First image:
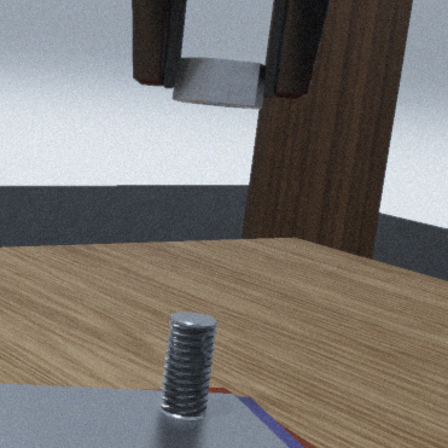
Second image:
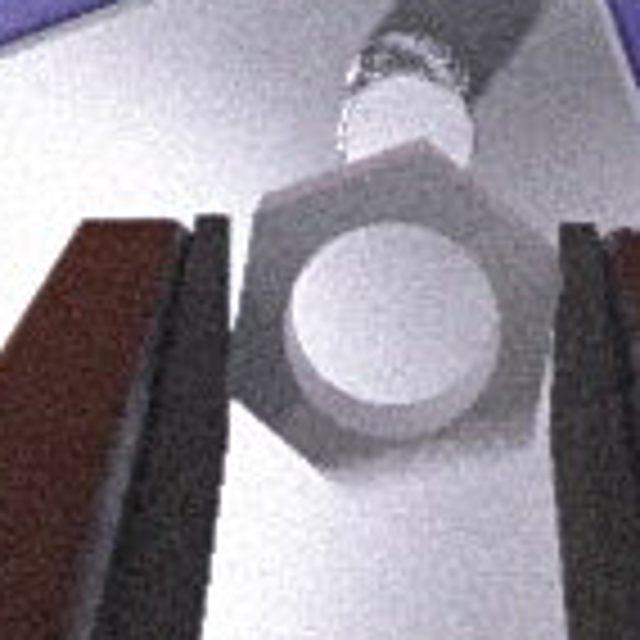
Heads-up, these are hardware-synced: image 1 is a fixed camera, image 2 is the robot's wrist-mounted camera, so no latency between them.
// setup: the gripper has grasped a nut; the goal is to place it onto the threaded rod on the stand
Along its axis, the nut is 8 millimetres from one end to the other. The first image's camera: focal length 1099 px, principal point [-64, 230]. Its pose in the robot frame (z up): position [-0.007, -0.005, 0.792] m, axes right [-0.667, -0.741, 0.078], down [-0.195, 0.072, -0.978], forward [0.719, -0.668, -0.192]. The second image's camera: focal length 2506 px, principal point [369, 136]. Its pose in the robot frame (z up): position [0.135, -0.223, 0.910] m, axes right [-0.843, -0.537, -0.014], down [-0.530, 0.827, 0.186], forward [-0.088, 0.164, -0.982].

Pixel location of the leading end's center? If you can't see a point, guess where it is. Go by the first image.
[217, 104]
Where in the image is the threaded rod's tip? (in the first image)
[194, 318]
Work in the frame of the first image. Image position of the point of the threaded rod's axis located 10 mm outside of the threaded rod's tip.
[200, 271]
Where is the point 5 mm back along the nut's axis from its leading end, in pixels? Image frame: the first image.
[220, 79]
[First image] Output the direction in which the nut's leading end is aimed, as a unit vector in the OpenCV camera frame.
[-0.10, 0.99, 0.10]
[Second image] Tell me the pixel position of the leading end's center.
[393, 303]
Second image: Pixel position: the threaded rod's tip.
[408, 140]
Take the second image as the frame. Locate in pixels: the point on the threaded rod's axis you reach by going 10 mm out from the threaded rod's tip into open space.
[408, 168]
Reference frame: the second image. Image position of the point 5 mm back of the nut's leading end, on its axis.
[393, 319]
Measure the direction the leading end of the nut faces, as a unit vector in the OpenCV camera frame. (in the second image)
[0.01, -0.09, 1.00]
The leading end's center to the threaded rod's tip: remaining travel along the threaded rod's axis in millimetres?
44.1 mm
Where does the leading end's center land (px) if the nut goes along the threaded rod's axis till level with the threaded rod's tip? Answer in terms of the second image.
[396, 147]
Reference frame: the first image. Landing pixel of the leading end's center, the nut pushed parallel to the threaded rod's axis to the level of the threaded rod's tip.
[189, 318]
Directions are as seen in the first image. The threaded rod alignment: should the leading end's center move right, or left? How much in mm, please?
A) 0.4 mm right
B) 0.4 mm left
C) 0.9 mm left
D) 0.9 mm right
D
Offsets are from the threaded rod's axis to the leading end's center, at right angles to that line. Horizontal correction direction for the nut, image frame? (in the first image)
right
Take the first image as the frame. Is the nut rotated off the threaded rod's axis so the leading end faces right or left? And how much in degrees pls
left, 0.1°
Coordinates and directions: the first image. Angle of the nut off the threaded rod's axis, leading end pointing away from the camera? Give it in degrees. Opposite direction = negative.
-5.3
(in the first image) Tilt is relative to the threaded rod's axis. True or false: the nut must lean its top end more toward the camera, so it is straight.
True
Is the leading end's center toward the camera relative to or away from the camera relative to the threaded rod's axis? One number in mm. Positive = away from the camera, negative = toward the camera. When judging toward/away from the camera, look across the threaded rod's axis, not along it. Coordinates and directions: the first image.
-0.5
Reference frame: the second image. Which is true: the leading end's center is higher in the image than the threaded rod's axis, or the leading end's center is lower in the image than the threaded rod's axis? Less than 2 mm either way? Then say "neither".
neither
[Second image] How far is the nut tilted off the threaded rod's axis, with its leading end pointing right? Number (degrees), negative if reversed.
0.0
